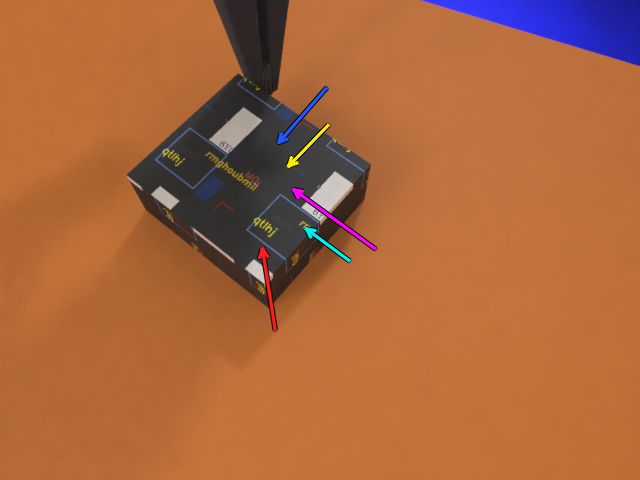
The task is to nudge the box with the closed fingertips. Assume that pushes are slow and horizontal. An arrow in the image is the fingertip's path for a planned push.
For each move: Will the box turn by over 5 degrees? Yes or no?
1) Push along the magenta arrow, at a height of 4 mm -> Yes
